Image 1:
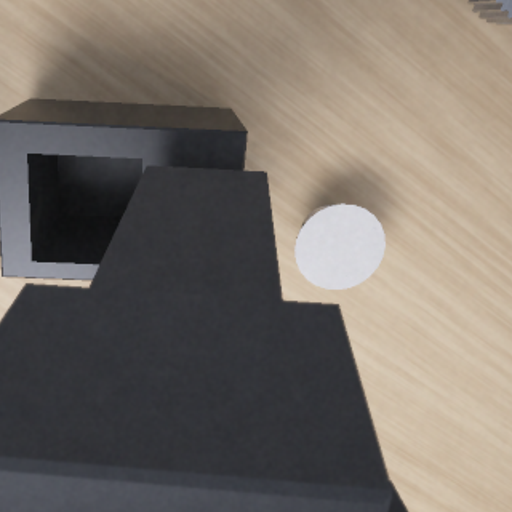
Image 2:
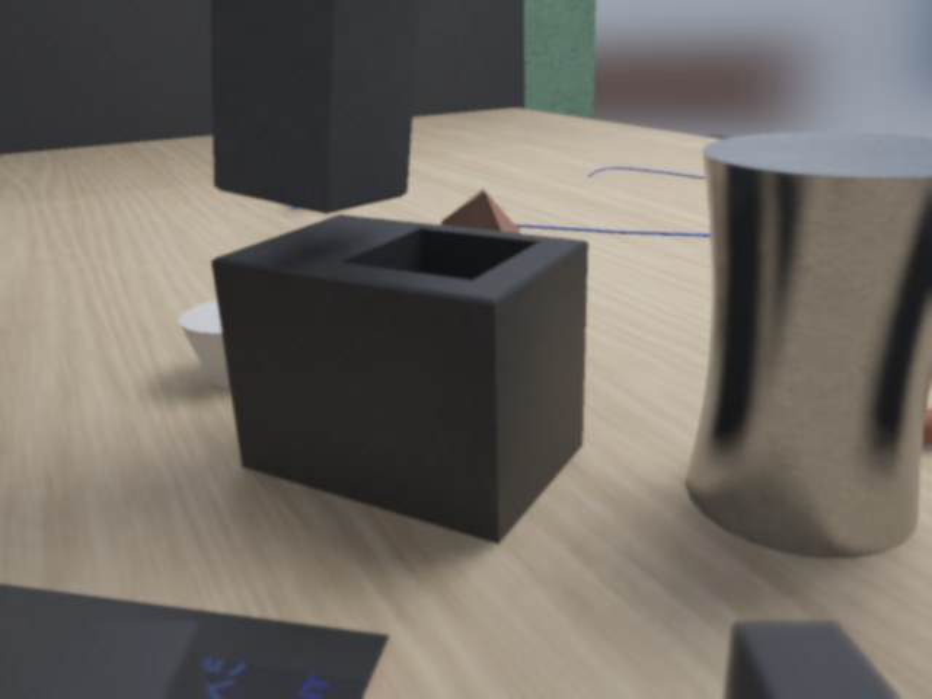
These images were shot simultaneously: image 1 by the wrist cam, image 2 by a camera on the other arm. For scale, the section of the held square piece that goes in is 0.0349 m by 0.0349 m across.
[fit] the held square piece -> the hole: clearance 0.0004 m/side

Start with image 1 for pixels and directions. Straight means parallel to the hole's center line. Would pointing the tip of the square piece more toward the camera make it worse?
Yes
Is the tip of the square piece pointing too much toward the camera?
Yes
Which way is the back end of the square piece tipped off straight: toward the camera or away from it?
The back end is tipped away from the camera.
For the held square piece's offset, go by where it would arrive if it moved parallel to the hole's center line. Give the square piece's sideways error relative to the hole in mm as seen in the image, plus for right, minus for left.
+37 mm
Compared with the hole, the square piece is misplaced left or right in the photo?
Right
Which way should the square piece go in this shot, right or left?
It should go left.
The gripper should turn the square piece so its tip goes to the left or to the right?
So the tip goes to the left.
